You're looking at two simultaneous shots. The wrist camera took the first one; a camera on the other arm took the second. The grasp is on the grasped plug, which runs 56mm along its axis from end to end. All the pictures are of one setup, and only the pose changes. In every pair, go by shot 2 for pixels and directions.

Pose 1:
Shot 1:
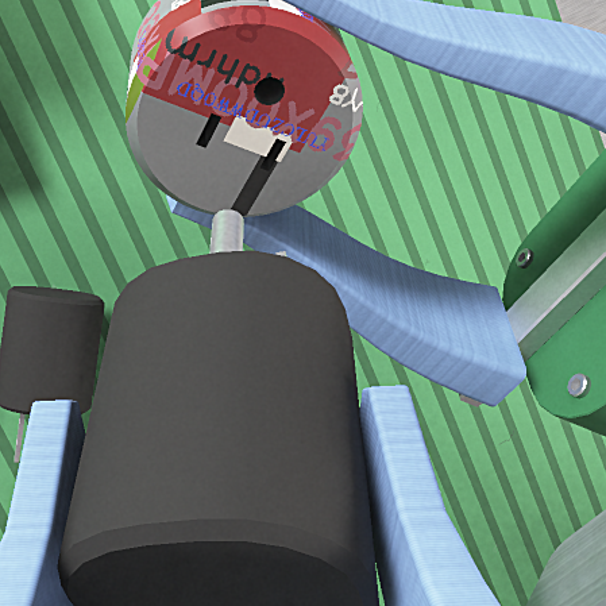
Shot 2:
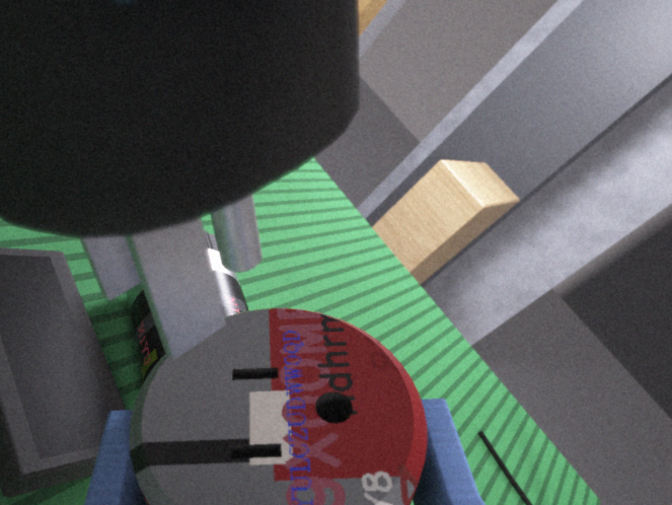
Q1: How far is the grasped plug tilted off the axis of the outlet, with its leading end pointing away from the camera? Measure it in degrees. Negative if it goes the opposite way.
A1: -4

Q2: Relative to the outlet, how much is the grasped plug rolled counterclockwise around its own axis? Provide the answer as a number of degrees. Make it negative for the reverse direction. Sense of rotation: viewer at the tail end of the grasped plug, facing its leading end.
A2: 40
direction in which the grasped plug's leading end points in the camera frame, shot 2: [0.12, 0.74, 0.66]

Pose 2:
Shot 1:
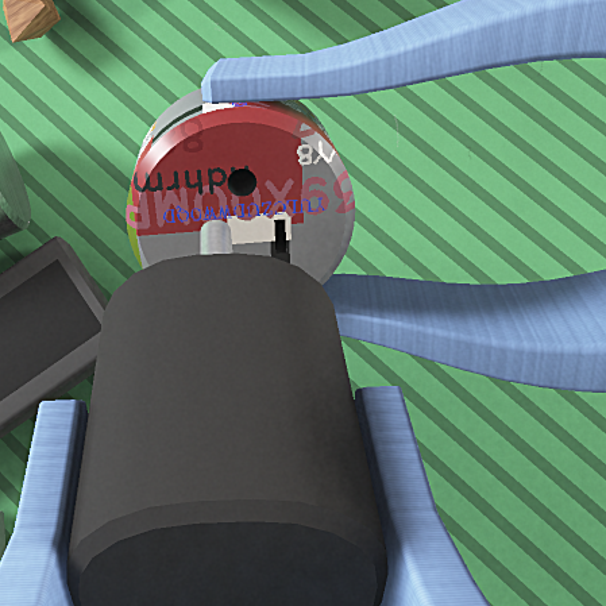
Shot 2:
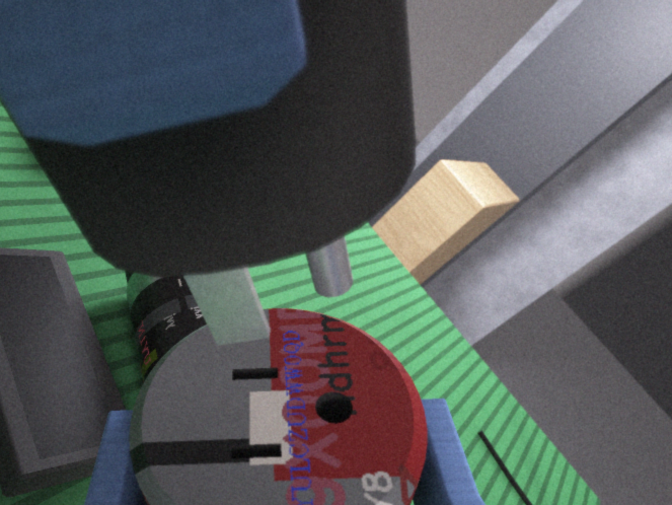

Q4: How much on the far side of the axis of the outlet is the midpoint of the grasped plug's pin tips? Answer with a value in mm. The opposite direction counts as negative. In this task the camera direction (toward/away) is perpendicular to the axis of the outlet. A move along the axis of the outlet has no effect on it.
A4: 5

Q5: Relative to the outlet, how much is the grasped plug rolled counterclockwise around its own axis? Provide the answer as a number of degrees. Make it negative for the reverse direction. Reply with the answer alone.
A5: -2
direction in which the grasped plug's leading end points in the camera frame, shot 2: [0.24, 0.68, 0.69]

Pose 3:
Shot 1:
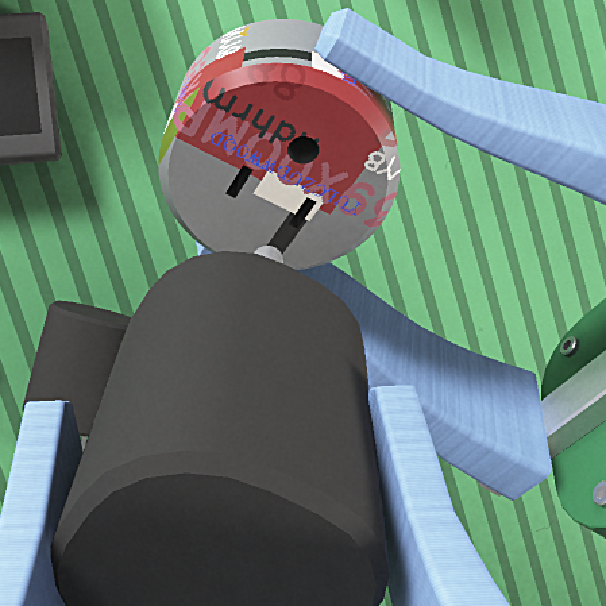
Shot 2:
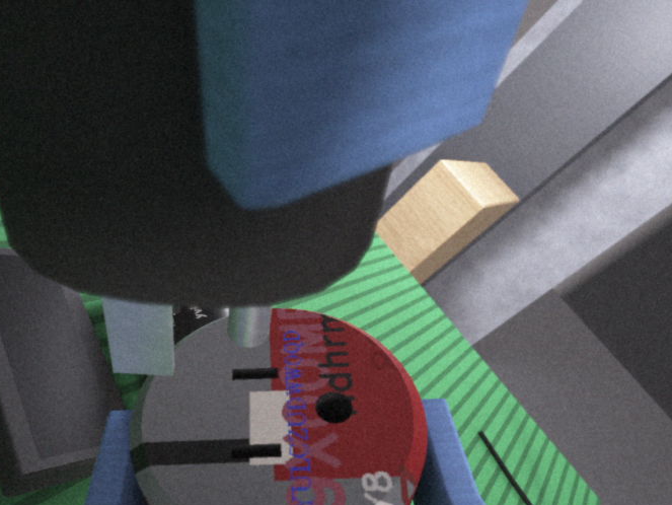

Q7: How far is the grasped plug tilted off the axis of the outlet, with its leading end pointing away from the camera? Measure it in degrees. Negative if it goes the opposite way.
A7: -2

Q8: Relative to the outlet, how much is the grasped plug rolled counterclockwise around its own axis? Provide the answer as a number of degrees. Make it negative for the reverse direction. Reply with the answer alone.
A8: -2
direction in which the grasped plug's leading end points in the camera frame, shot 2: [-0.08, 0.73, 0.68]

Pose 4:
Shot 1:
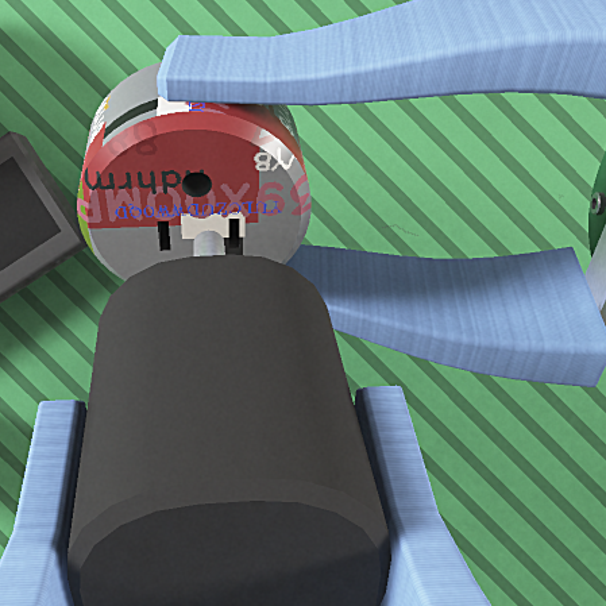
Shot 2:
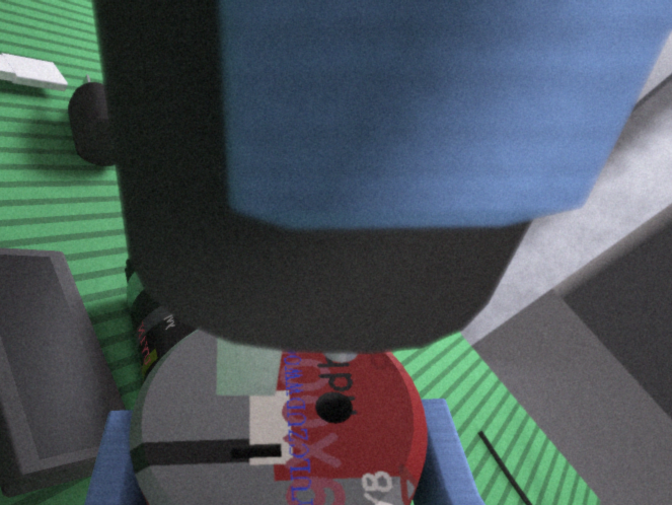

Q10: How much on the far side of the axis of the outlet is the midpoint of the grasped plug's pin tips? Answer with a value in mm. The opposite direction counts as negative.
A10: -2

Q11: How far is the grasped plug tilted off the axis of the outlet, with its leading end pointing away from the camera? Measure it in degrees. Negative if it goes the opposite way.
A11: 1

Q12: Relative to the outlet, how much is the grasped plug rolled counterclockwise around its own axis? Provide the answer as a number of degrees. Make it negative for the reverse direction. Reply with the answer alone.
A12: 0
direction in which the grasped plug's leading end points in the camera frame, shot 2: [-0.08, 0.68, 0.73]
